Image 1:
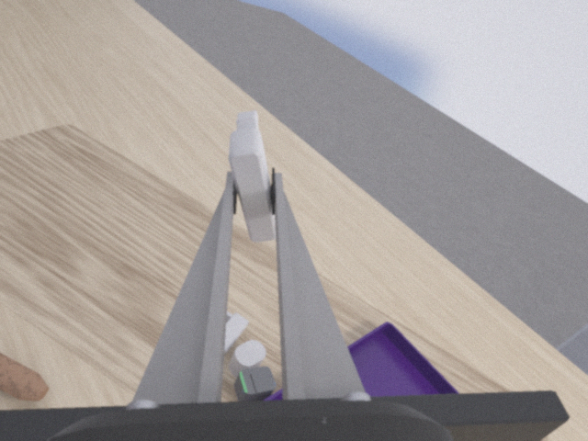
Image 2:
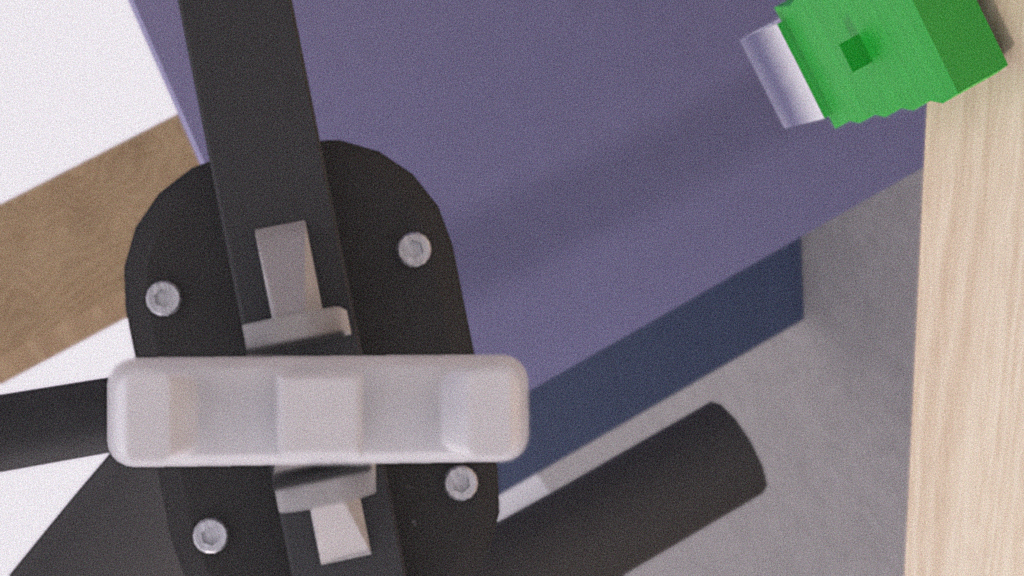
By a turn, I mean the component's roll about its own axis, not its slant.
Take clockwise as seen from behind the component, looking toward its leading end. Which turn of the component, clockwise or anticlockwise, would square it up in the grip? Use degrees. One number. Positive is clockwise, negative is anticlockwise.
11
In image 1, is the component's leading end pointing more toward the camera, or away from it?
Away
